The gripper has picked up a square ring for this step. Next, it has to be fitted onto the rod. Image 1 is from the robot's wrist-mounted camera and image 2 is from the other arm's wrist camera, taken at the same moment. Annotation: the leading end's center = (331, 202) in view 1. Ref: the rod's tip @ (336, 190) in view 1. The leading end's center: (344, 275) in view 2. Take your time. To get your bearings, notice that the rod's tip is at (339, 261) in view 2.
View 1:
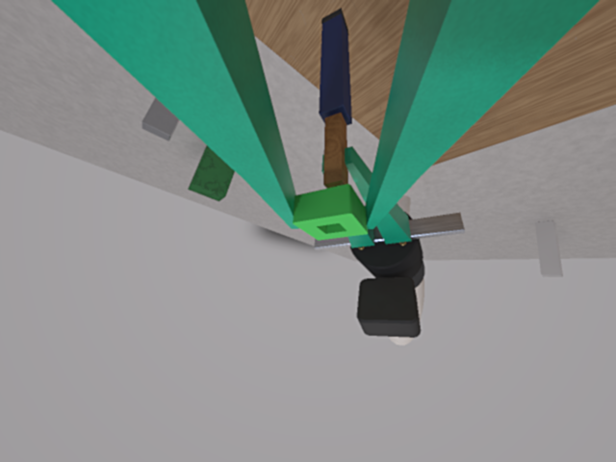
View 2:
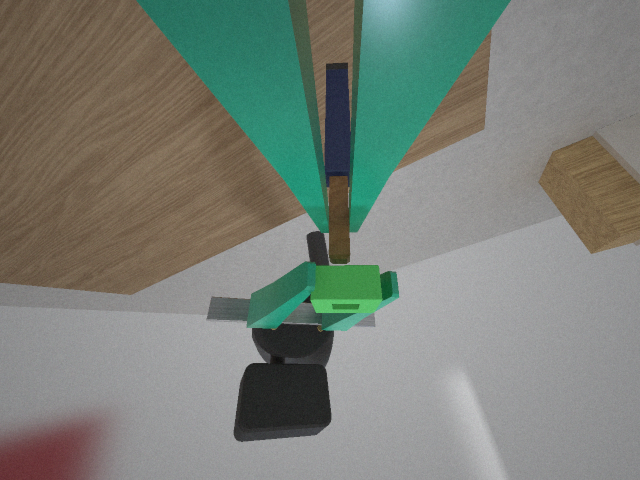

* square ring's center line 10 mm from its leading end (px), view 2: (345, 299)
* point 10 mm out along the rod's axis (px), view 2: (340, 283)
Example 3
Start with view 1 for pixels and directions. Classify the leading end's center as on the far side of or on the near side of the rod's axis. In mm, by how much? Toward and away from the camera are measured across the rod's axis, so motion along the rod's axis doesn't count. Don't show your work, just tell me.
0.5 mm to the far side
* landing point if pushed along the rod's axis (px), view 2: (344, 261)
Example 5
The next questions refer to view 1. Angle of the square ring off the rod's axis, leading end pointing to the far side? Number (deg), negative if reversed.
-2
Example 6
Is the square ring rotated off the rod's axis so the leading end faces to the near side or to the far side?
near side
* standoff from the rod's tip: 6.4 mm
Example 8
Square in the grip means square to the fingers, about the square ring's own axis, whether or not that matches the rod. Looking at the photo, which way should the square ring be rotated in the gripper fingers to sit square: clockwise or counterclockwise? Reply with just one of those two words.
clockwise
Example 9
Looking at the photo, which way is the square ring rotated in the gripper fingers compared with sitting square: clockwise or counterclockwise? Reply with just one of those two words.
counterclockwise
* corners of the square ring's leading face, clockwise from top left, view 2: (311, 265), (379, 264), (371, 284), (317, 284)
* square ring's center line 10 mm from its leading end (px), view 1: (332, 222)
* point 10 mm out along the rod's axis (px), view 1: (336, 208)
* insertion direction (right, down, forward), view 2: [0.00, -0.89, 0.46]
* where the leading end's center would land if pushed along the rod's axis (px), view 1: (331, 190)
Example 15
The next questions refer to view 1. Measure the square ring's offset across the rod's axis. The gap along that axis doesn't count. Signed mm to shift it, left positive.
-2.1 mm
